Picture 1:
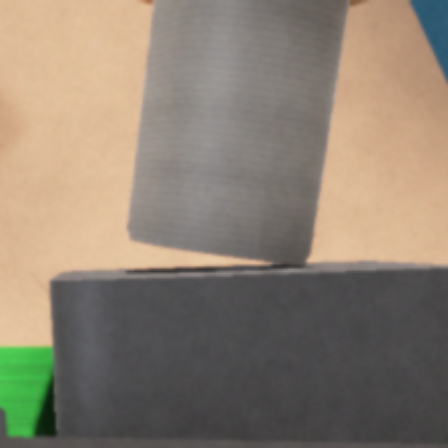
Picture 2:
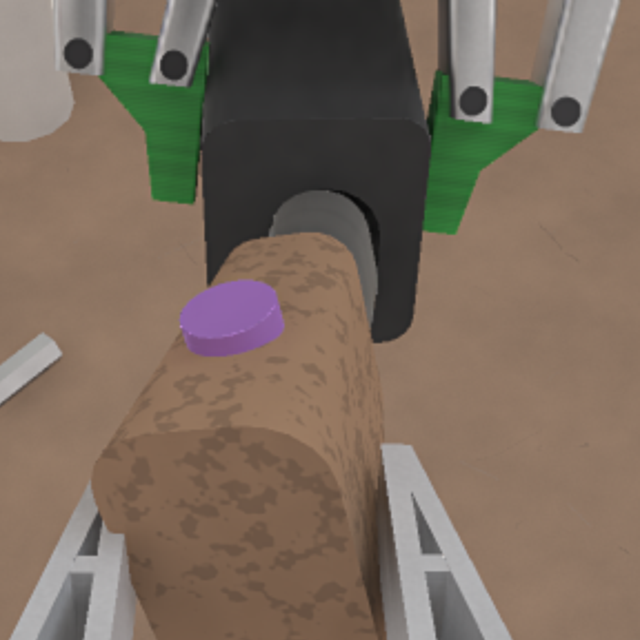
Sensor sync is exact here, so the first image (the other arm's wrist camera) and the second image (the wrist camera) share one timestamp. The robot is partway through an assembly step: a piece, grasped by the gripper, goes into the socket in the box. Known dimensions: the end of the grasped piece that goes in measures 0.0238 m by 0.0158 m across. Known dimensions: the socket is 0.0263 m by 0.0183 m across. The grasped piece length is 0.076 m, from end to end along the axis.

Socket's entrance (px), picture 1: (215, 268)
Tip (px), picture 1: (214, 252)
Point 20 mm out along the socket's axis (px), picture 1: (209, 60)
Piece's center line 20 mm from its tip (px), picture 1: (243, 39)
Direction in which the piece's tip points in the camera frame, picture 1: [-0.13, 0.97, 0.22]
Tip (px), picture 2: (325, 253)
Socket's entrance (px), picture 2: (323, 260)
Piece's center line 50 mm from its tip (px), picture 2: (281, 452)
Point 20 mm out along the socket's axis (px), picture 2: (328, 333)
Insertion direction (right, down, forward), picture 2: [0.01, -0.73, 0.69]
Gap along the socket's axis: 1.6 mm
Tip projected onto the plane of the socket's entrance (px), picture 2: (325, 247)
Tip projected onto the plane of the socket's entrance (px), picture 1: (214, 269)
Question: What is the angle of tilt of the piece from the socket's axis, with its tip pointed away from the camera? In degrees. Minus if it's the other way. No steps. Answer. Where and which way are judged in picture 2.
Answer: 2.6
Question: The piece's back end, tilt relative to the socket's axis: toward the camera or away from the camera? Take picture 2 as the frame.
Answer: Toward
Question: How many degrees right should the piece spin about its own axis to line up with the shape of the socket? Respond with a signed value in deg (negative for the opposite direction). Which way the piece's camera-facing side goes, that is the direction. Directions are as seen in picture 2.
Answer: 13.2
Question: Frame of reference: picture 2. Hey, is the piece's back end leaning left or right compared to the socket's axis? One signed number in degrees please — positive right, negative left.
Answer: -9.1
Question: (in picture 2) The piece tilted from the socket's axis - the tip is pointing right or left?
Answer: Right
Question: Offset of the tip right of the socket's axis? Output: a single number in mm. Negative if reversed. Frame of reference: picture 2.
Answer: 0.5
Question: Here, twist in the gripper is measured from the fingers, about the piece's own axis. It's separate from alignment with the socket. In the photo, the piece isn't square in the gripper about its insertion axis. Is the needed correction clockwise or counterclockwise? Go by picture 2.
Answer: Clockwise
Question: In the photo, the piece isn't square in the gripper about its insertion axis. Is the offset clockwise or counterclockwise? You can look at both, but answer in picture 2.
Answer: Counterclockwise
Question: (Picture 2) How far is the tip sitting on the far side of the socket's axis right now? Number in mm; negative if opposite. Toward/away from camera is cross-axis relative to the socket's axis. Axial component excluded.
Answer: -2.4
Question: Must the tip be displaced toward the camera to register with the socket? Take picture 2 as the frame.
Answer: No
